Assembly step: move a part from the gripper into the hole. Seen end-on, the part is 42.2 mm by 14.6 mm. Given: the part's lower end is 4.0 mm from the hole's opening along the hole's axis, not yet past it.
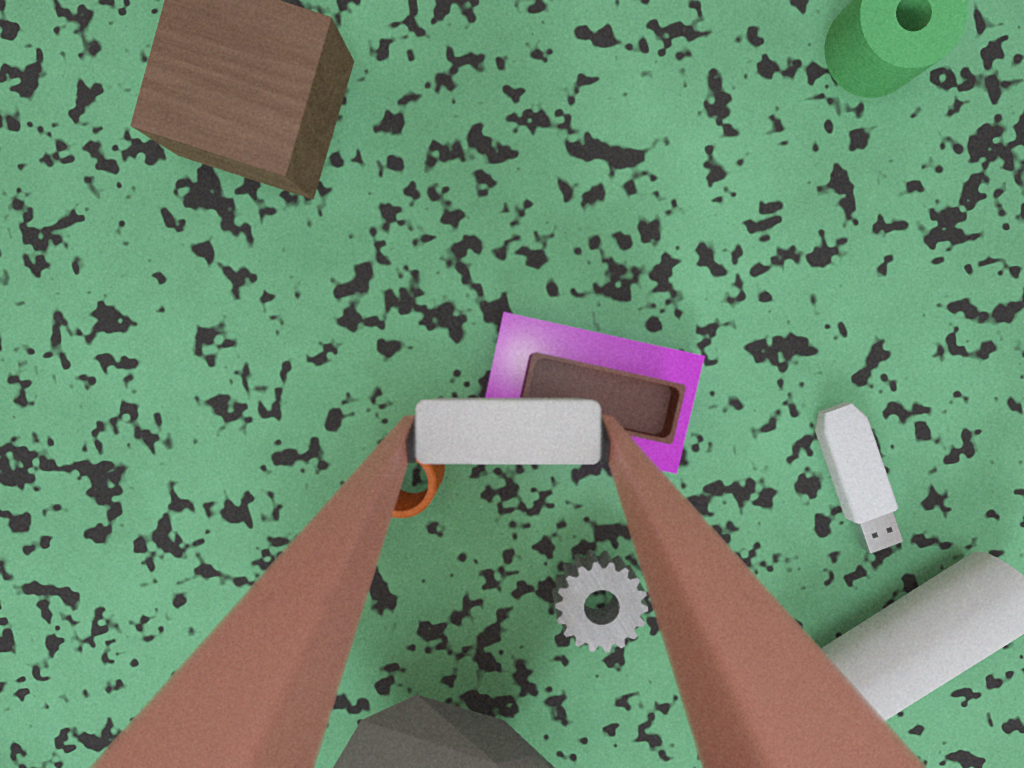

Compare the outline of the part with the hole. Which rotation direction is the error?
Counterclockwise
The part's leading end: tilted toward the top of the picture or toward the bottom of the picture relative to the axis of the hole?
Down
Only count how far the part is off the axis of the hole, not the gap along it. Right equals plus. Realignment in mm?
27.0 mm
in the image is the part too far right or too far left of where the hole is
too far left
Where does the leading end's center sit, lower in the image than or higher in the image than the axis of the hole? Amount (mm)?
6.9 mm lower
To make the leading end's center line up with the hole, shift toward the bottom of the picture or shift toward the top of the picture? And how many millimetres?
6.9 mm up
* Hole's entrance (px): [603, 398]
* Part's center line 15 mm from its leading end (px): [508, 427]
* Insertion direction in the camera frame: [0.00, -0.05, 1.00]
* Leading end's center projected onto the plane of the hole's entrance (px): [509, 421]
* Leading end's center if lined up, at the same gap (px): [605, 399]
